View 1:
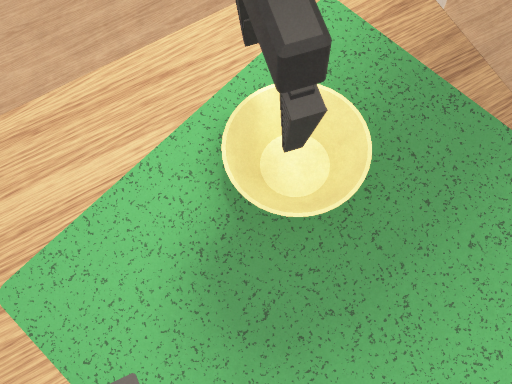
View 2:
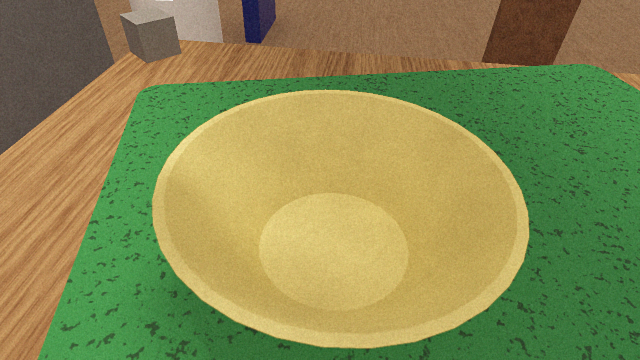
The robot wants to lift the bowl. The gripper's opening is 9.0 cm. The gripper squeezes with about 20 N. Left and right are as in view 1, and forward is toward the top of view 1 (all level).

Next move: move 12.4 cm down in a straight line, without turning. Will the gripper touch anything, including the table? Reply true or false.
true
